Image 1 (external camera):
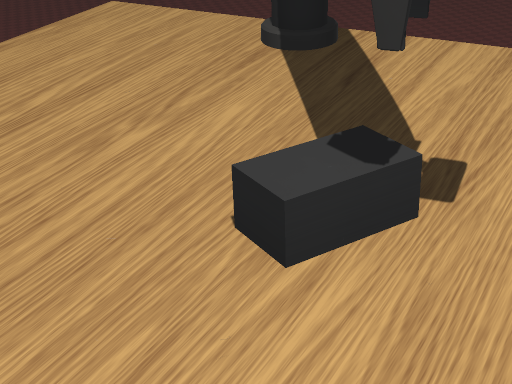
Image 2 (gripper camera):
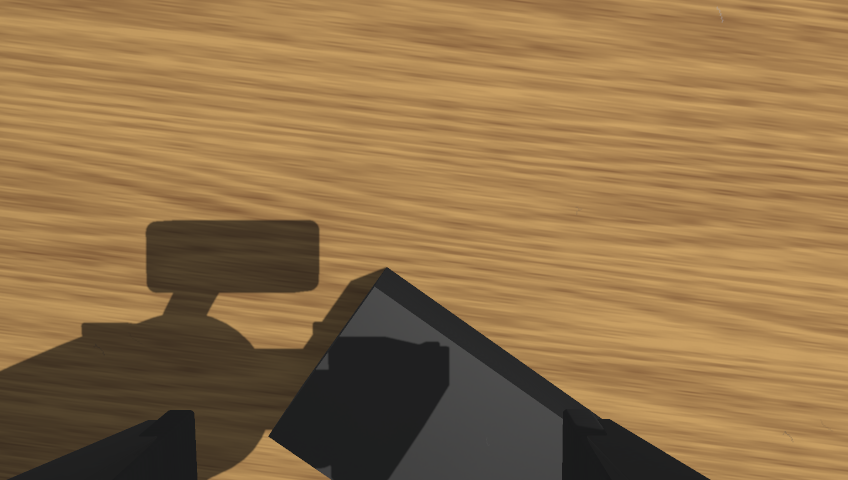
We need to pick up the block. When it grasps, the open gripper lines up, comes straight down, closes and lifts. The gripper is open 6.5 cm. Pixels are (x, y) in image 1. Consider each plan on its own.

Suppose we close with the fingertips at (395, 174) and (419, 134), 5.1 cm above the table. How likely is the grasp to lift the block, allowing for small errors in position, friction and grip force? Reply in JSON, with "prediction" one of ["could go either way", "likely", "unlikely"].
{"prediction": "unlikely"}

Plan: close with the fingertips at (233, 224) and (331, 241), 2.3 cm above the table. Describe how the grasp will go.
It slips out as the fingers close.

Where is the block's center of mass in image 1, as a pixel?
(327, 191)
